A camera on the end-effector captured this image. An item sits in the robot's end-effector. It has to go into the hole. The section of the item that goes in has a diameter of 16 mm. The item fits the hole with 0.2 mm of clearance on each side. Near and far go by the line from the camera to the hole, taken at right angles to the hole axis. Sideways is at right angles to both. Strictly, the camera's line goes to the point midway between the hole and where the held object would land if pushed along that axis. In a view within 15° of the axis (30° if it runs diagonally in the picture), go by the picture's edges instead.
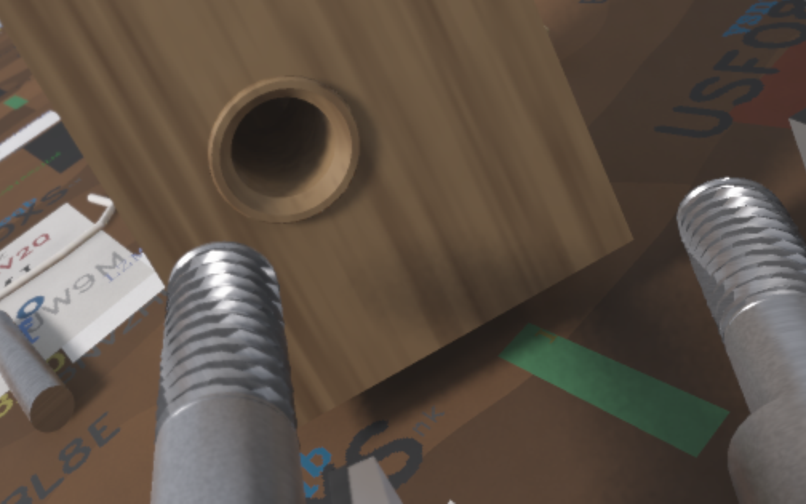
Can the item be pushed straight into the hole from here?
No. Swing the item's rear end 9.1 degrees right and 4.3 degrees toward the camera, pivoting on its tip. Shift the item 15.6 mm right and 10.1 mm toward the camera. Then slide it straight in.
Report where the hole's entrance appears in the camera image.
(286, 152)
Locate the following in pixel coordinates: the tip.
(223, 285)
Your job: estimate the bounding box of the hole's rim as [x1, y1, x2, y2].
[233, 101, 338, 203]
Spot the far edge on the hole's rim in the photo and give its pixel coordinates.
(303, 199)
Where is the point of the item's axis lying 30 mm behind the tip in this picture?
(227, 470)
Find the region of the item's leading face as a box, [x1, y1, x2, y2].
[172, 242, 274, 327]
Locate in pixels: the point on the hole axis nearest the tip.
(303, 181)
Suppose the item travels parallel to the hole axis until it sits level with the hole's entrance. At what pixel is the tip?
(213, 248)
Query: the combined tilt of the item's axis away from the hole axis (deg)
10.0 degrees
